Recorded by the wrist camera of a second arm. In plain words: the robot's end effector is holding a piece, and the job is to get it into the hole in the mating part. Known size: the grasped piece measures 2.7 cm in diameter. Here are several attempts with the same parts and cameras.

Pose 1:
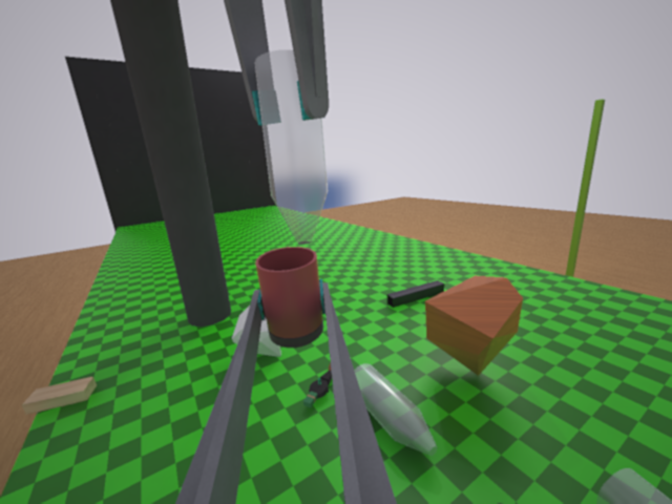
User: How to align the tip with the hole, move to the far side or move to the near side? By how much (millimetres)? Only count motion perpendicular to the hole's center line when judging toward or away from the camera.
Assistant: 1.5 mm to the near side
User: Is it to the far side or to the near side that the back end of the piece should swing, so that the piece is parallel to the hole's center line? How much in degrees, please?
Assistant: 10 deg to the near side
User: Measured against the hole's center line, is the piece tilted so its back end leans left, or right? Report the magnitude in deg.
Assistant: 1 deg right

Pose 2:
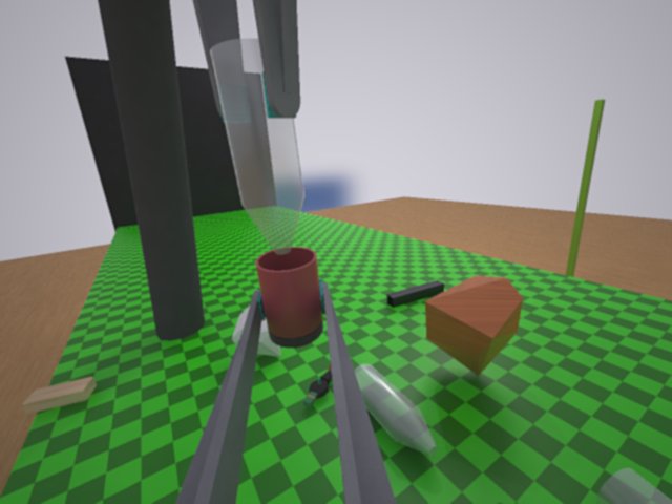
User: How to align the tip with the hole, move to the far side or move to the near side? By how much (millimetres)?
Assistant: 8.4 mm to the far side
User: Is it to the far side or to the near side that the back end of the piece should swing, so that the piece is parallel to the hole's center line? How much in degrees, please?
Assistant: 5 deg to the near side
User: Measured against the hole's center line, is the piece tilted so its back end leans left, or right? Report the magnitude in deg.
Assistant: 2 deg left

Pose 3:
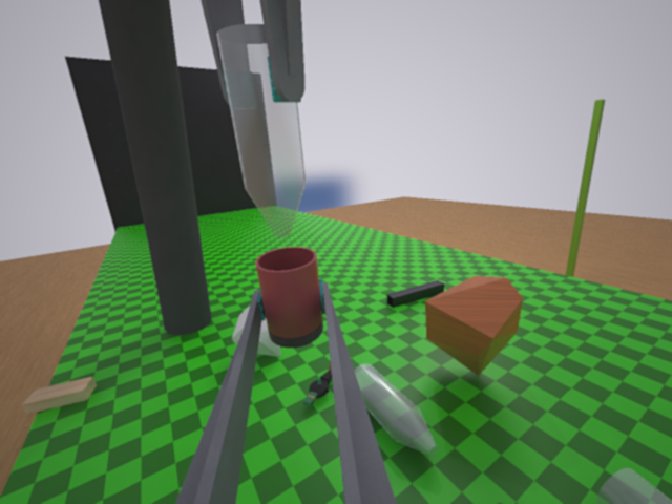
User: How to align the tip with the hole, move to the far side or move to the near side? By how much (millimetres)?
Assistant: 0.0 mm
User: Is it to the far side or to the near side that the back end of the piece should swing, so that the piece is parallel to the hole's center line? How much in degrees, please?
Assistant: 0 deg
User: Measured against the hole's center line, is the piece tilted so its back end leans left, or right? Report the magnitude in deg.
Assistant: 0 deg

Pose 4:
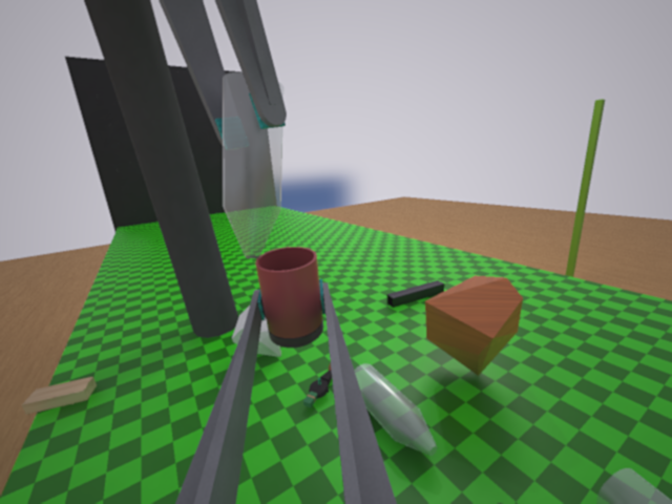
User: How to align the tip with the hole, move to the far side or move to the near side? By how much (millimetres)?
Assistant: 5.8 mm to the near side
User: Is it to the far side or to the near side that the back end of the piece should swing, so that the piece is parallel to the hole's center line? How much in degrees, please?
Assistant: 12 deg to the near side
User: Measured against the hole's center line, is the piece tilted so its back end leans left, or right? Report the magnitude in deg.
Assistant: 10 deg right

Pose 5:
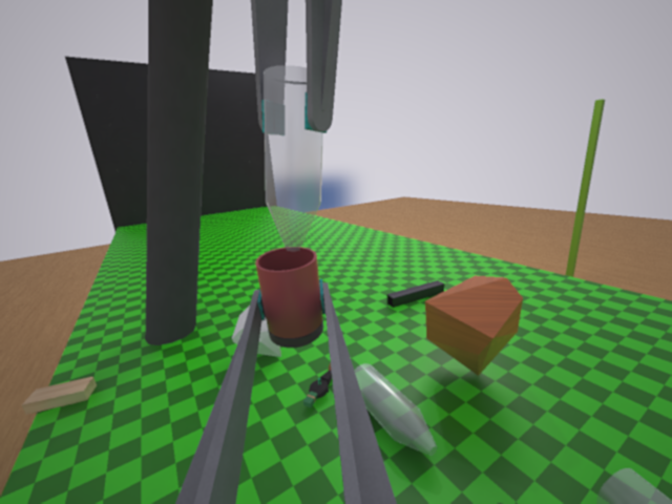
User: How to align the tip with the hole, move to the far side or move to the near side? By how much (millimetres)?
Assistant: 6.1 mm to the near side
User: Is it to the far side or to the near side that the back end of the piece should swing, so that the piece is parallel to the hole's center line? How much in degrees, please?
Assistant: 7 deg to the near side
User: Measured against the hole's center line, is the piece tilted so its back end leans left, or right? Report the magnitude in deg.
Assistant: 8 deg right
